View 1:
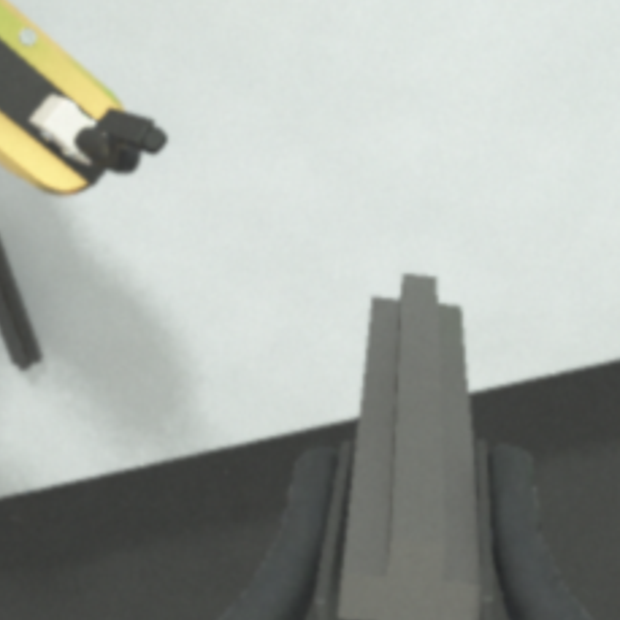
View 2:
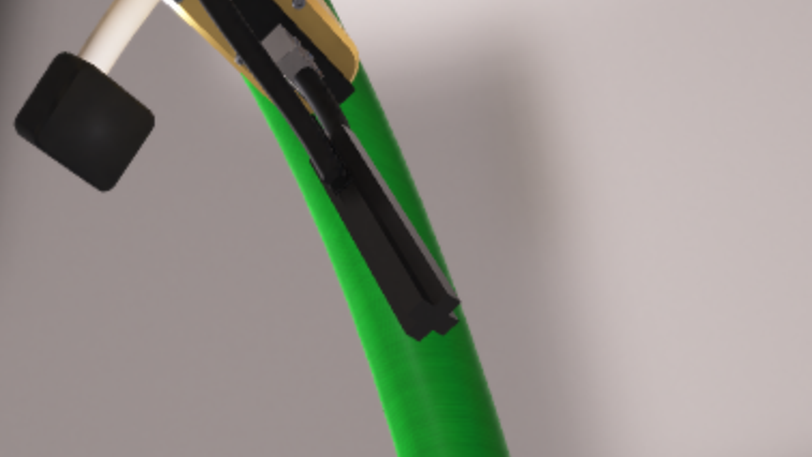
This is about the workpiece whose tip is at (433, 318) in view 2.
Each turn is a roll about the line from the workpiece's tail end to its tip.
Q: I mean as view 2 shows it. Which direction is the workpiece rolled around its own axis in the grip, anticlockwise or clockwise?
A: anticlockwise
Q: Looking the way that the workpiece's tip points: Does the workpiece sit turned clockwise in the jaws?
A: yes
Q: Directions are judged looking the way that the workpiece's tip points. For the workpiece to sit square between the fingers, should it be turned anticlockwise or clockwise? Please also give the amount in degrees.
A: 8° anticlockwise
